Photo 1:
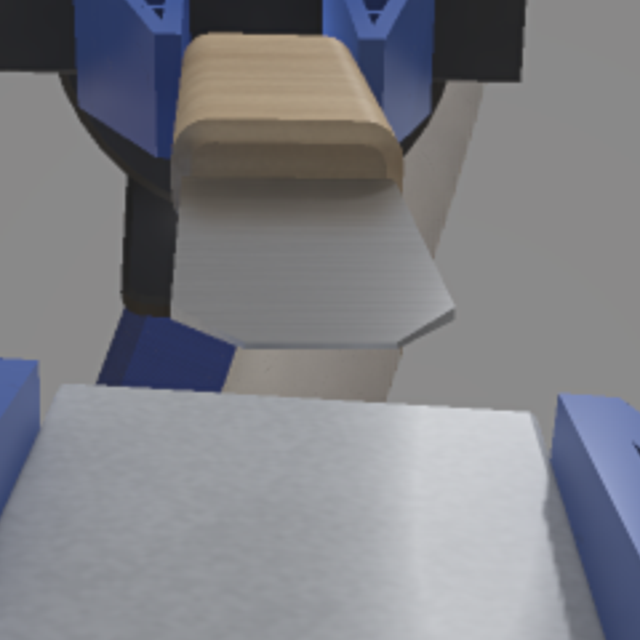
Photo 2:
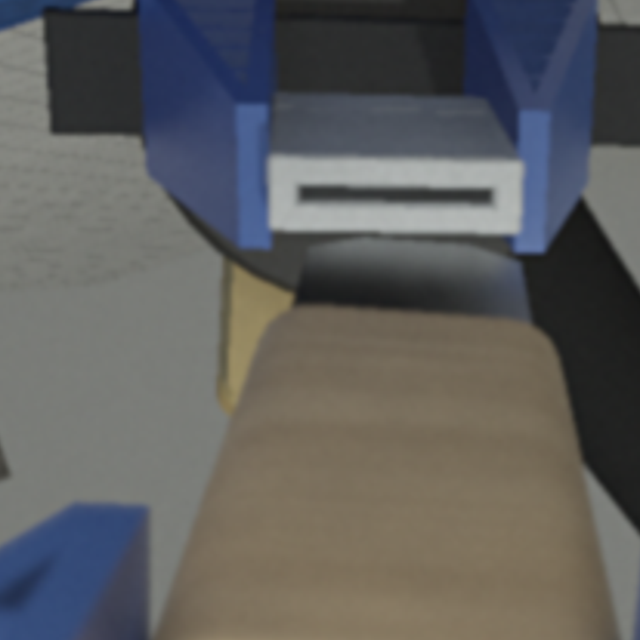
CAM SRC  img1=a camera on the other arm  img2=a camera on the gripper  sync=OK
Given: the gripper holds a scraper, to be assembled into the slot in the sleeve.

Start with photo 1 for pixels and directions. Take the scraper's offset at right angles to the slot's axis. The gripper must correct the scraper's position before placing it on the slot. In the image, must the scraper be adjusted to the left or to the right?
To the left
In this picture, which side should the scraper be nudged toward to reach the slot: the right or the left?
It should be nudged toward the left.
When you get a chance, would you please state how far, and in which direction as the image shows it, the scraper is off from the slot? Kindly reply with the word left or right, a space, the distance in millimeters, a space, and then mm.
right 1.3 mm
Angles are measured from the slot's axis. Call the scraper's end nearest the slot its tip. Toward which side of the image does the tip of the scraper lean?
Right
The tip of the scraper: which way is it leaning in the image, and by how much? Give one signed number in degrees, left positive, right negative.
-4°
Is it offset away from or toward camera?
Toward
